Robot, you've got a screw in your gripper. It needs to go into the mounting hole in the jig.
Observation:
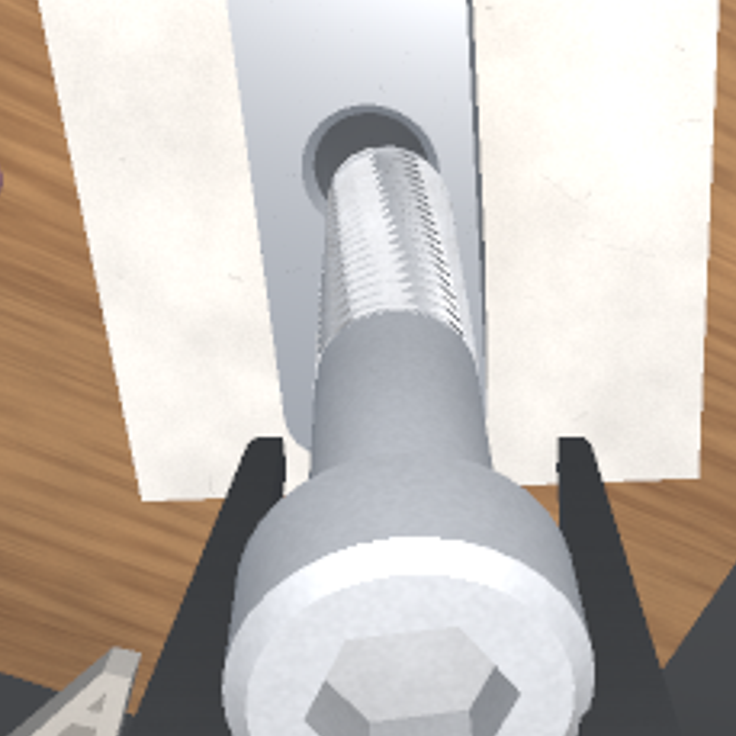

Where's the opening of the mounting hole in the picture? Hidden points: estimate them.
(370, 172)

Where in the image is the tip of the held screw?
(389, 203)

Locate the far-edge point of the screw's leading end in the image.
(378, 255)

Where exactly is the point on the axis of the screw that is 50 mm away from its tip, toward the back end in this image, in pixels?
(395, 337)

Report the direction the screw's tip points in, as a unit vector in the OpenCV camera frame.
[-0.13, -0.50, 0.86]

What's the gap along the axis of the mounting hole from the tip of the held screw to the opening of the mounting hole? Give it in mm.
27.5 mm

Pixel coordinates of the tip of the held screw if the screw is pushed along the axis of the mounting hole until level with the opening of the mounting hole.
(398, 151)

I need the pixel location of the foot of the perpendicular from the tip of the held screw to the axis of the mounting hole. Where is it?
(358, 227)

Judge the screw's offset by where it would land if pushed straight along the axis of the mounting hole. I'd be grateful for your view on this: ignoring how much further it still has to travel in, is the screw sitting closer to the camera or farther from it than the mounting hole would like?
closer

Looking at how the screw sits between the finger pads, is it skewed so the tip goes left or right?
left
